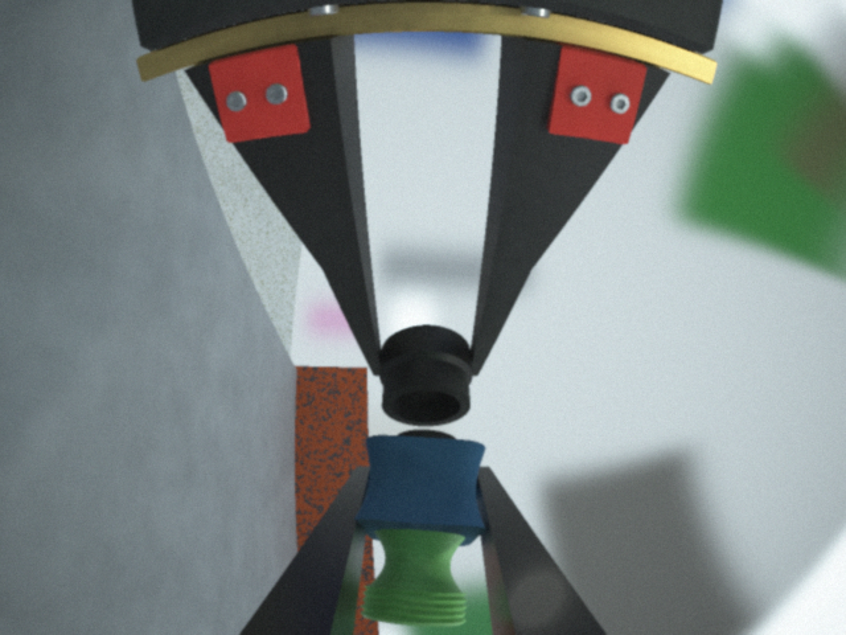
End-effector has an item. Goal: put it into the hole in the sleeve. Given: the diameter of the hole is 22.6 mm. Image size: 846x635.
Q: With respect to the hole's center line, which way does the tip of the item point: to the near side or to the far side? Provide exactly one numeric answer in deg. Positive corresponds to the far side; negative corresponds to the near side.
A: 0
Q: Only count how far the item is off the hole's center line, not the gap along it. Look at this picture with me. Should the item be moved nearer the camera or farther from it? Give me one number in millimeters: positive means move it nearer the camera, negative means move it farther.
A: +4.2 mm
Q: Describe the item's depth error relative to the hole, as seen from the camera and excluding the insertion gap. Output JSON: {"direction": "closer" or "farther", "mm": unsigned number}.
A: {"direction": "farther", "mm": 4.2}
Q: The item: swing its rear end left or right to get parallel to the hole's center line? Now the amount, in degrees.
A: right, 4 degrees
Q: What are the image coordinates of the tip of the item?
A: [426, 442]
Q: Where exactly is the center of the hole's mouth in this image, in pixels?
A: [426, 407]
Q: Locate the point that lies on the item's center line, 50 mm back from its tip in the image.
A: [414, 598]
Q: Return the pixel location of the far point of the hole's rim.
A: [426, 422]
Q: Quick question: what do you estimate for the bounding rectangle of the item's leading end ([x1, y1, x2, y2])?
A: [394, 429, 458, 453]
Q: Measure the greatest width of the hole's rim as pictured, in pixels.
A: 68 px
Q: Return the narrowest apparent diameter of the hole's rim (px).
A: 32 px
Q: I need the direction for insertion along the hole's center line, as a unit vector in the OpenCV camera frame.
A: [0.00, -0.74, 0.67]
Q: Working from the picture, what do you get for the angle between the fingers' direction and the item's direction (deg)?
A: 33 degrees
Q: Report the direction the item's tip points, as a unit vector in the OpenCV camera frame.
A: [0.07, -0.75, 0.66]
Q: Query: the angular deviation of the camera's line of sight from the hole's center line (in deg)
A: 62 degrees
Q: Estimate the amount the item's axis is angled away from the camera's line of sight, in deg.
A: 68 degrees
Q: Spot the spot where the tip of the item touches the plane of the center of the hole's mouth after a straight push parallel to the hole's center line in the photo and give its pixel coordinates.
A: [426, 413]
